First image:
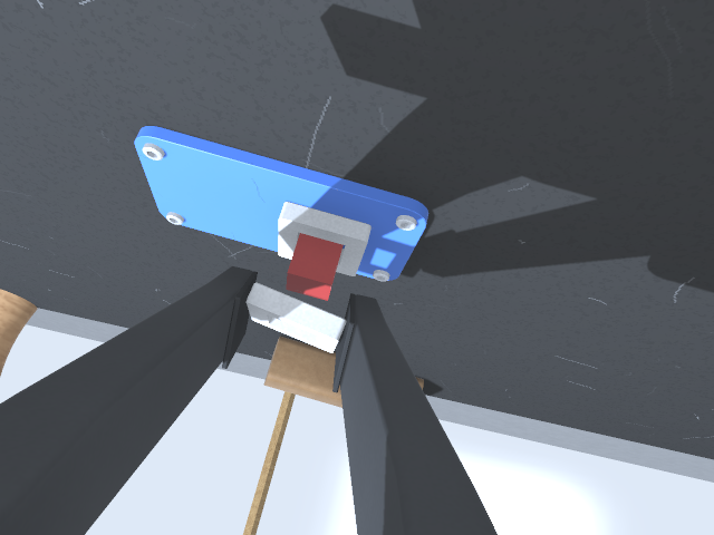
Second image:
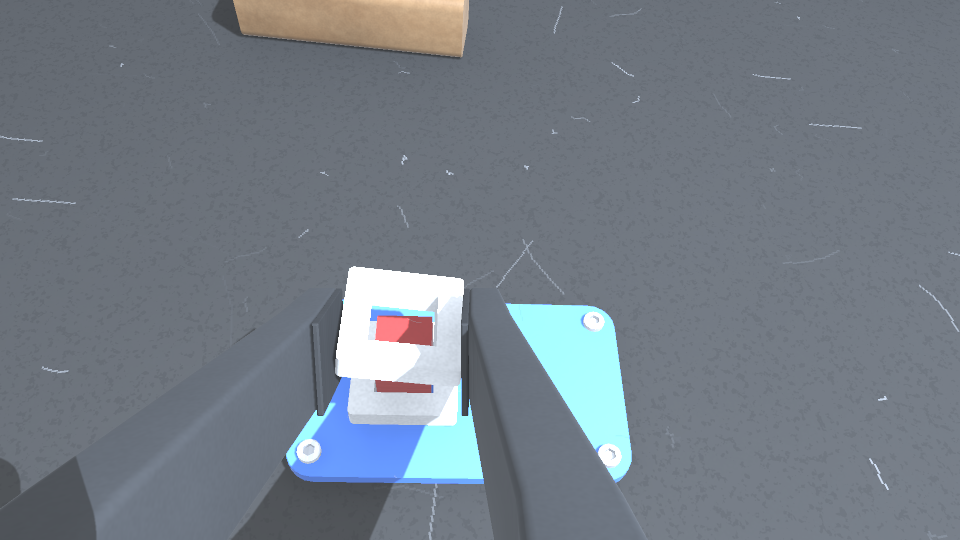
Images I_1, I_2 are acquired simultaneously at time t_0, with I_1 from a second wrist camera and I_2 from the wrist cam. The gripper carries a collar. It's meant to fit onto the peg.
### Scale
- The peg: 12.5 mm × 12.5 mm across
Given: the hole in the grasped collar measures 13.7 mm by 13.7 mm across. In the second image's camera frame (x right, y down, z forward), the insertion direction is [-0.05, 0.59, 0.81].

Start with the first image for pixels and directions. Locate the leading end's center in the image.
[300, 310]
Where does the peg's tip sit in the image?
[308, 287]
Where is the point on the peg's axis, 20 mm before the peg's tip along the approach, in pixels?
[288, 354]
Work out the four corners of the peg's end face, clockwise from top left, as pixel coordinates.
[287, 272], [332, 285], [327, 301], [286, 289]
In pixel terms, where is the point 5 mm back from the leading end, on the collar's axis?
[292, 327]
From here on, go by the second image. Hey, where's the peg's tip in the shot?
[403, 339]
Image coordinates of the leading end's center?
[401, 333]
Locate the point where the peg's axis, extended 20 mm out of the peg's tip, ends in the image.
[400, 288]
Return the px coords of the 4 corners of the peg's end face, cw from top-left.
[377, 315], [432, 316], [430, 365], [372, 364]
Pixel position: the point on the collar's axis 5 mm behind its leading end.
[403, 318]
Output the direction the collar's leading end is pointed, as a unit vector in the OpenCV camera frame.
[-0.18, 0.68, 0.71]
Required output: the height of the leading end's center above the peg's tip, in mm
8 mm
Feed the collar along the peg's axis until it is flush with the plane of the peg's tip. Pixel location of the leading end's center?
[402, 353]
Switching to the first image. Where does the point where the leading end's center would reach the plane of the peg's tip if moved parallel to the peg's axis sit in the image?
[308, 282]
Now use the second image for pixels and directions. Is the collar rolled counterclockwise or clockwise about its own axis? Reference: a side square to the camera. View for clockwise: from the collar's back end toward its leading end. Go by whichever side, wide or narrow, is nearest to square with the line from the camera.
counterclockwise
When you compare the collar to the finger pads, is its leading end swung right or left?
left
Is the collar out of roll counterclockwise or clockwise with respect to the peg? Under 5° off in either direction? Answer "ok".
ok
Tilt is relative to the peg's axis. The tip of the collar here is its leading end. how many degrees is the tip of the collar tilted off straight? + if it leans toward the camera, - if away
+7°
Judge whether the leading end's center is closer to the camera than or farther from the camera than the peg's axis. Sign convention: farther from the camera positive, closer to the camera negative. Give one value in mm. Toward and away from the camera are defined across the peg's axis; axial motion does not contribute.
-3
